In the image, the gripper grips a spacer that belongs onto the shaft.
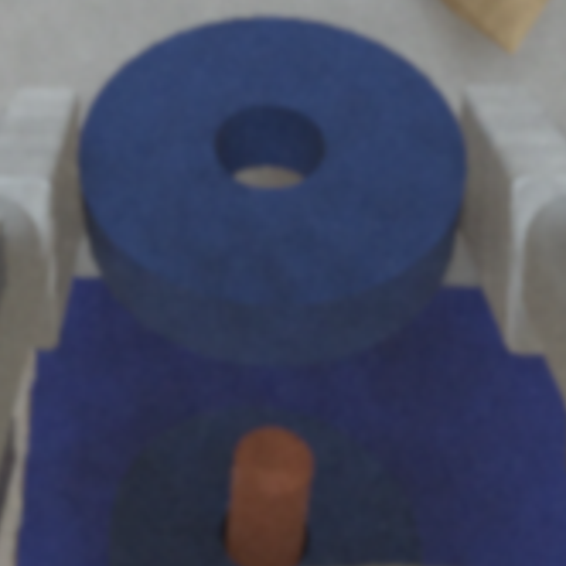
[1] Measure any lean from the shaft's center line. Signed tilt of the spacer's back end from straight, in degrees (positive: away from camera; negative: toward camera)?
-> -7.2°
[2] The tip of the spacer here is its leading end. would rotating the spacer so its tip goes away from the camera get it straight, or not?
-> no
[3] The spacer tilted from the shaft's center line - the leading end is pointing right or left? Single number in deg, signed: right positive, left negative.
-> +3.0
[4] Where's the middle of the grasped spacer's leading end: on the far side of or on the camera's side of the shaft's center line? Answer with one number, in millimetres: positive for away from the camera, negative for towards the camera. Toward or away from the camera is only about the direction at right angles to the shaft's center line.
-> +3.5
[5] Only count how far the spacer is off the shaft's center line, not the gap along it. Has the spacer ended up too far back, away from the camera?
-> Yes
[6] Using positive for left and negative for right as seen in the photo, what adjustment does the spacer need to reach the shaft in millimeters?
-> -4.7 mm
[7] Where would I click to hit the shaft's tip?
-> (275, 451)
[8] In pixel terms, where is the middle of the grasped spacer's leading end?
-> (268, 208)
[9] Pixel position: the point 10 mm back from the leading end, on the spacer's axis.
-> (269, 156)
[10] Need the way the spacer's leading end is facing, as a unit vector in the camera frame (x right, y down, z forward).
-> [0.06, 0.75, 0.65]
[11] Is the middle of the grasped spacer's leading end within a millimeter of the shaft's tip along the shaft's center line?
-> no
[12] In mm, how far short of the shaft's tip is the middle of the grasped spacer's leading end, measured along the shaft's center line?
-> 44.5 mm
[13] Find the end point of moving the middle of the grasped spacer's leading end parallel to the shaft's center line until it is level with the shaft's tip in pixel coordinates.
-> (245, 426)
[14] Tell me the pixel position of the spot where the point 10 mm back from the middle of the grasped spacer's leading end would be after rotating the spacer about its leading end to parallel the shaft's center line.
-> (274, 150)
